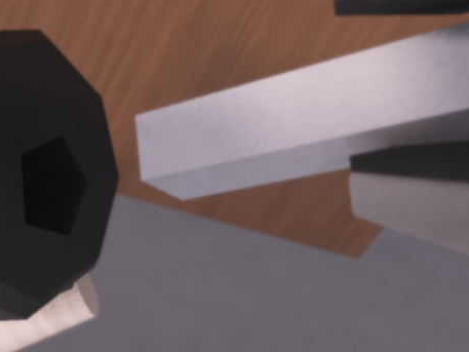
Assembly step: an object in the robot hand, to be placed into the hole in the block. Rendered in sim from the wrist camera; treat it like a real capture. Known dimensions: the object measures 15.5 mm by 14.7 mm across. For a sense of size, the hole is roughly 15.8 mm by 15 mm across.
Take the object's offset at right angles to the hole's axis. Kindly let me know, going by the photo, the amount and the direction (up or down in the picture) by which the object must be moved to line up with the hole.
Down, 3 mm

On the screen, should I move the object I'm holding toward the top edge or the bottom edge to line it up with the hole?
bottom

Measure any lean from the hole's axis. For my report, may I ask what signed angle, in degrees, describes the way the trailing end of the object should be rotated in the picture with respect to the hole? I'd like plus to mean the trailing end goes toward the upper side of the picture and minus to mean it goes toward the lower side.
-5°

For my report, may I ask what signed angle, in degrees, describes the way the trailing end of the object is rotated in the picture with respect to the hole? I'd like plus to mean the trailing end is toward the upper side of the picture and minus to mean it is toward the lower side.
+5°

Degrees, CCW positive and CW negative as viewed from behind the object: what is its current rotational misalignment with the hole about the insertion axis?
-5°

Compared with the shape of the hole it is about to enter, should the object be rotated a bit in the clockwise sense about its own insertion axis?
No

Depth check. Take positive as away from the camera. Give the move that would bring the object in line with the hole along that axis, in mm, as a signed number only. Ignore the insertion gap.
-7

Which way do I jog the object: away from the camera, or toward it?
toward

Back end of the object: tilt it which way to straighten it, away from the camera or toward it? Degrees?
Away from the camera, 10°

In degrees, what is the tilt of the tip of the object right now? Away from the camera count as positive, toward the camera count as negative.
+10°

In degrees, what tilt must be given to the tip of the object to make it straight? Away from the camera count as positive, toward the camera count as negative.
-10°
